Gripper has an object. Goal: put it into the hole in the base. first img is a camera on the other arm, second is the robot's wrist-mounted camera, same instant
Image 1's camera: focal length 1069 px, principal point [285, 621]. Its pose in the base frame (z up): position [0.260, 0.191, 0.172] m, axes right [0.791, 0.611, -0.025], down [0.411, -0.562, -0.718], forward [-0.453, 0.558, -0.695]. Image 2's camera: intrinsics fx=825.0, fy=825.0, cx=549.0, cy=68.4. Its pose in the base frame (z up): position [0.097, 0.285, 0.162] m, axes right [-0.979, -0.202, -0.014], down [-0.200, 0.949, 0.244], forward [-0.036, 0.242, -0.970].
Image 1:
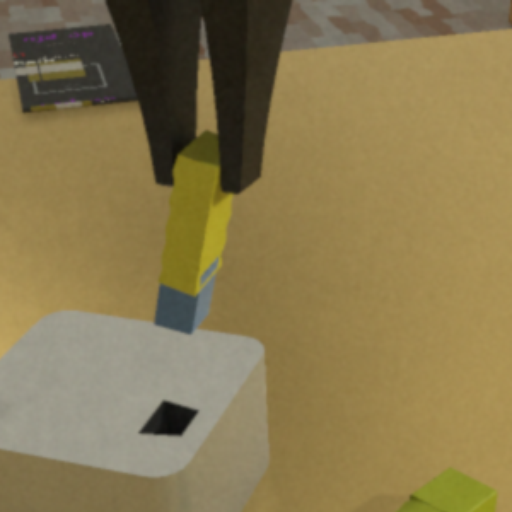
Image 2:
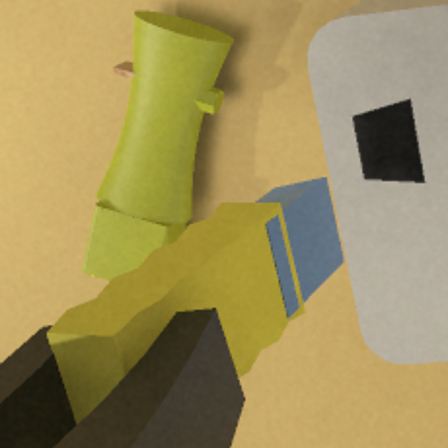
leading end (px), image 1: [182, 318]
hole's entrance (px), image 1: [170, 419]
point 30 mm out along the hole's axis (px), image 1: [155, 292]
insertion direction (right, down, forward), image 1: [0.02, 0.72, 0.70]
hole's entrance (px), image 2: [388, 144]
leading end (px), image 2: [310, 218]
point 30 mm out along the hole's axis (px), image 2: [337, 227]
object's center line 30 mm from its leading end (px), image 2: [143, 361]
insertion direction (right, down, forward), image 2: [0.01, -0.24, 0.97]
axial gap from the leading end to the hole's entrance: 25 mm
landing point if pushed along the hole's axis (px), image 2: [356, 151]
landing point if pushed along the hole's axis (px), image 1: [193, 422]
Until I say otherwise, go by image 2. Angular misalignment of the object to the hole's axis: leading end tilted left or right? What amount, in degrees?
right, 13.9 degrees
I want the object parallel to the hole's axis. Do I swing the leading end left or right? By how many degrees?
left, 13.9 degrees
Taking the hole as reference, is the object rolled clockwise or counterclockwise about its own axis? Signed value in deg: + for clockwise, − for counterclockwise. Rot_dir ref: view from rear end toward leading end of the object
0.0
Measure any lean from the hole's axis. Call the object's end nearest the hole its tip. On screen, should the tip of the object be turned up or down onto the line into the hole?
down
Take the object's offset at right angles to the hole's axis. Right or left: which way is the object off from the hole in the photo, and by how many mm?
Left, 5 mm
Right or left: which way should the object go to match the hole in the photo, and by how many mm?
Right, 5 mm
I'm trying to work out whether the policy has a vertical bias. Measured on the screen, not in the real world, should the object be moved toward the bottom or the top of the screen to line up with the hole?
Top
